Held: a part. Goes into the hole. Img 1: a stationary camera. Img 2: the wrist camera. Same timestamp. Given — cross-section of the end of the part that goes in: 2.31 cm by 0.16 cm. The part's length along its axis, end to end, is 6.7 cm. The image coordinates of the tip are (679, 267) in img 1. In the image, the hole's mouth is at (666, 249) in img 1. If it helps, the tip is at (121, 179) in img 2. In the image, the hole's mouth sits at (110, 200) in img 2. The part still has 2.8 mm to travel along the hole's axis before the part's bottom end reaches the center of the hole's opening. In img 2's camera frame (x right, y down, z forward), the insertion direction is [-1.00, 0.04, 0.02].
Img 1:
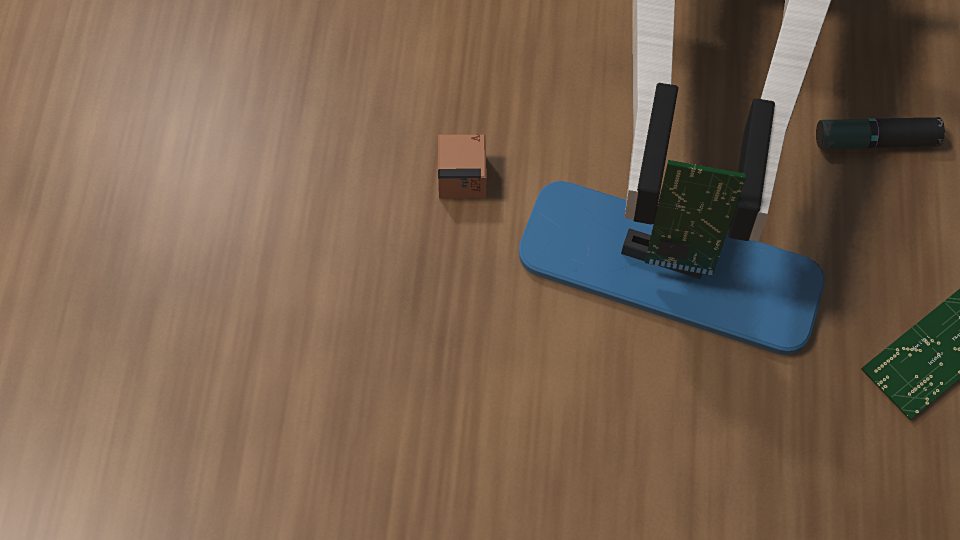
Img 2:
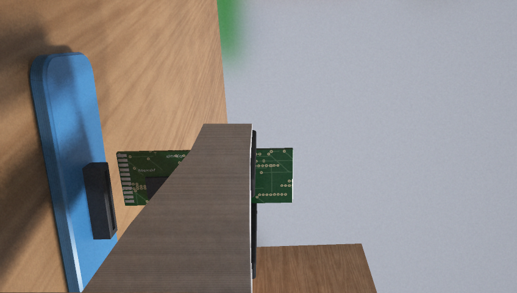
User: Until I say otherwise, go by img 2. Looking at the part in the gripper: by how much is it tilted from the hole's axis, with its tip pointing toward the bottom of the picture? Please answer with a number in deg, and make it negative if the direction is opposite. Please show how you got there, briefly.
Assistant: Tip at (121, 179)
50 mm back along its center line: (248, 176)
If it were straight, that would be at (248, 174)
The difference has a component of 2.0 px toward the bottom of the picture
At about 2.57 px/mm, that's 2.0 / 2.57 = 0.8 mm
Its back end leans asin(0.8 / 50) = 1° that way, so its tip points toward the top of the picture
Final answer: -1
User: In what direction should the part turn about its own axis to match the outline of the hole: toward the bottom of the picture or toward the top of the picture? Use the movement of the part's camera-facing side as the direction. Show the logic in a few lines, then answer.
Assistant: Across its tip, its midline runs from (116, 152) to (125, 204)
Matched to the hole, that would run from (117, 150) to (124, 206)
So it's rolled about 8° toward the bottom of the picture
Final answer: up
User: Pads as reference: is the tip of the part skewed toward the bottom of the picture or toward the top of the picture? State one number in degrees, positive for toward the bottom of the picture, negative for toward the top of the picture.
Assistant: +1
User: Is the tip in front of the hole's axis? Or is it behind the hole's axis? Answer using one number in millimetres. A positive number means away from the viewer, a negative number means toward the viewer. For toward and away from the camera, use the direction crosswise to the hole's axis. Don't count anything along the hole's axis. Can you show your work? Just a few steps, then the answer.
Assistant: Img 2: tip at (121, 179), hole at (110, 200)
Img 1: tip at (679, 267), hole at (666, 249)
Let g be the gap along the axis, d the offset away from img 2's camera, and s the offset downward in img 2
s ≈ -8.0 mm
In img 2 it looks 4.0 mm out along the axis: 0.93 g + 0.36 d + 0.01 s = 4.0
In img 1 it looks -4.8 mm out along the axis: 0.46 g - 0.82 d + 0.34 s = -4.8
Solving: g = 2.8 mm, d = 4.1 mm
Final answer: +4.1
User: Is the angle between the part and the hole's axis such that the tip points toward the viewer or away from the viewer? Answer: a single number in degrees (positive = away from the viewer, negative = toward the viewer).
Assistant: 0
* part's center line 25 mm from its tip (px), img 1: (688, 234)
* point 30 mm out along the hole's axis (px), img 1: (678, 208)
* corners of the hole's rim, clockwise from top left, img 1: (633, 235), (701, 256), (698, 262), (631, 241)
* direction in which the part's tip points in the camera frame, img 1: [0.01, 0.43, 0.90]
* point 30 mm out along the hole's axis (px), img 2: (188, 197)
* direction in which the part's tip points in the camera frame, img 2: [-1.00, 0.02, 0.01]
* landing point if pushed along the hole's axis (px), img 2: (114, 179)
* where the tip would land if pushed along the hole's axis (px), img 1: (677, 271)
